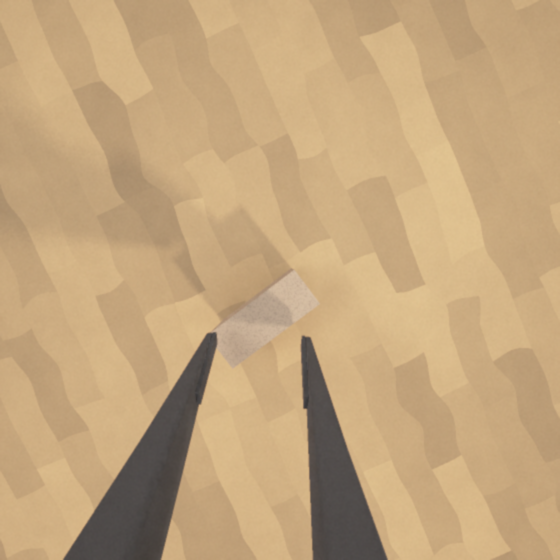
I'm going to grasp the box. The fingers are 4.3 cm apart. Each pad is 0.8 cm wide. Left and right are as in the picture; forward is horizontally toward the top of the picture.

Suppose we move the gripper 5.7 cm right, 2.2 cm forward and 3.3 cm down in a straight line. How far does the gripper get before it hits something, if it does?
About 2.2 cm
